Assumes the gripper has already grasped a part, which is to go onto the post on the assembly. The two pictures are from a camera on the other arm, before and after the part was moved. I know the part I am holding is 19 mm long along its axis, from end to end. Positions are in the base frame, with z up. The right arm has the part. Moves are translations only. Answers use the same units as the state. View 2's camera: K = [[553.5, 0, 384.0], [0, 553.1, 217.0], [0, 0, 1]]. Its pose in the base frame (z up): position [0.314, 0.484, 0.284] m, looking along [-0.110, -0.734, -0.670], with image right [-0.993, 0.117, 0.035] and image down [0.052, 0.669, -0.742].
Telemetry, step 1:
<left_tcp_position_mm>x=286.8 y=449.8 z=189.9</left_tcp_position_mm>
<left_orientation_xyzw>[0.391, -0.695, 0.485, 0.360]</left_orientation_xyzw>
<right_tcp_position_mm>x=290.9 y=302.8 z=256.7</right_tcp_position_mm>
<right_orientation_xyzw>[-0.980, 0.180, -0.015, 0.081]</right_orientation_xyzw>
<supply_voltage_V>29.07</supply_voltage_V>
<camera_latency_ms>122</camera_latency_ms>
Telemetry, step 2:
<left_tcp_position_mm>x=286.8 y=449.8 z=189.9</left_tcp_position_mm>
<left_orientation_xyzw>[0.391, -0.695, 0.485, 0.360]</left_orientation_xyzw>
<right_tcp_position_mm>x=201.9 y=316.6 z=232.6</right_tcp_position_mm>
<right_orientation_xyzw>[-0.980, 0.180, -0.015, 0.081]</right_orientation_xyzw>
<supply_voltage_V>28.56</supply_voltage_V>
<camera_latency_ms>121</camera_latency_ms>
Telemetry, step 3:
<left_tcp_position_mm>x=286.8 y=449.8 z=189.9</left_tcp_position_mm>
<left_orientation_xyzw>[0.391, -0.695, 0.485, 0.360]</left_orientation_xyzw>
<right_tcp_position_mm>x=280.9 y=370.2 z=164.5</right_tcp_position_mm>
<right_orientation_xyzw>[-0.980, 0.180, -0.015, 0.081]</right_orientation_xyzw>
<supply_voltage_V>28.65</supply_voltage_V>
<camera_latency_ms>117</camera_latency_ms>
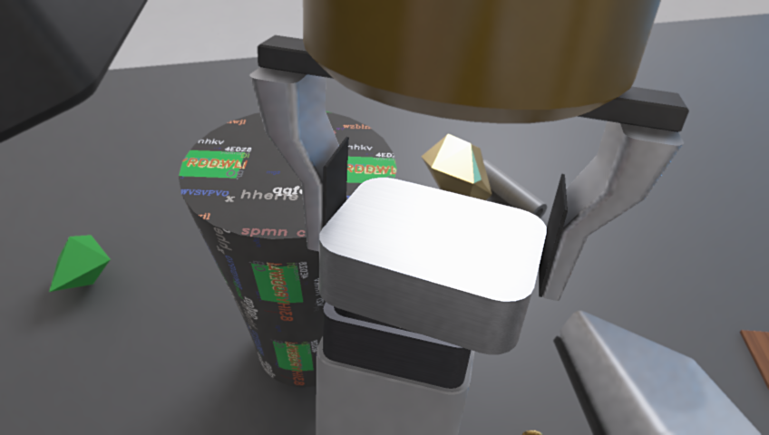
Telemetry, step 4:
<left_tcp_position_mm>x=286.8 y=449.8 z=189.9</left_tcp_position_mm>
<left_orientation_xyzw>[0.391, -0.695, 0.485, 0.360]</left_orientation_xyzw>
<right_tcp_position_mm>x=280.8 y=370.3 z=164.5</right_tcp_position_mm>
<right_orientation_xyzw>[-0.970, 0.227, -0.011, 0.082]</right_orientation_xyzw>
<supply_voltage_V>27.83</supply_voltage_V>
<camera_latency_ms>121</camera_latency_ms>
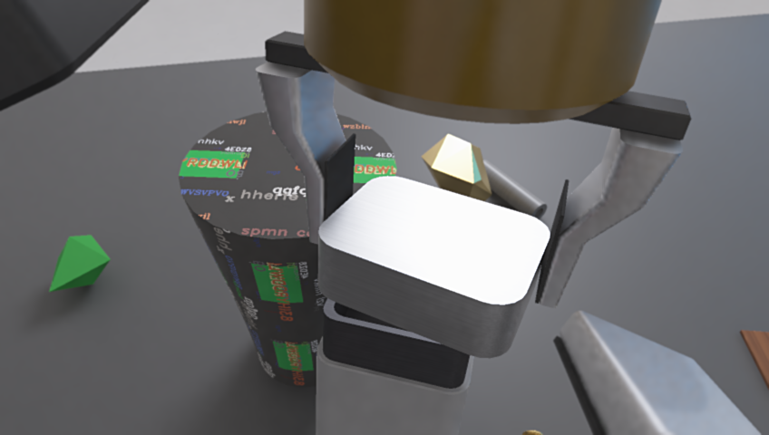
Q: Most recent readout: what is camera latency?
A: 121 ms
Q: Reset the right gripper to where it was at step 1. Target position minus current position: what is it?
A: x=10.1 y=-67.5 z=92.2
